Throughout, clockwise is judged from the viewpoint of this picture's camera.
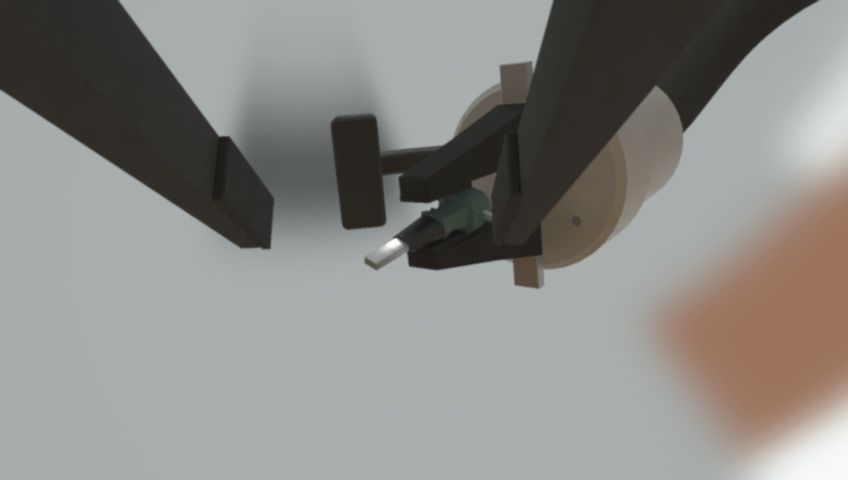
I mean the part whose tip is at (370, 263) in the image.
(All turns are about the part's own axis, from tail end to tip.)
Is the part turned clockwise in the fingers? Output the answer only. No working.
yes
